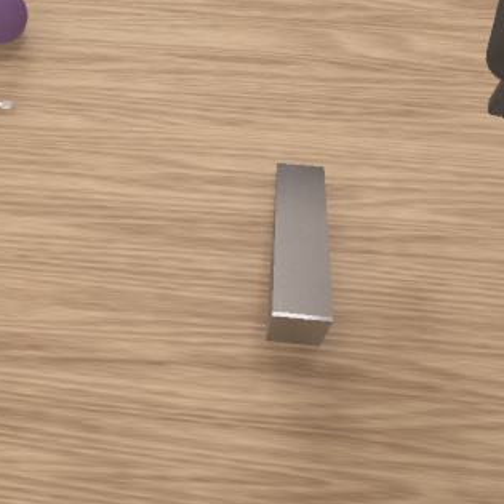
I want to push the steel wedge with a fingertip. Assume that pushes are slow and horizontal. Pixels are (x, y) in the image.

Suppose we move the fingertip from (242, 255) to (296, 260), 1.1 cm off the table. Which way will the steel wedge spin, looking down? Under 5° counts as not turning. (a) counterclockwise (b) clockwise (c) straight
b
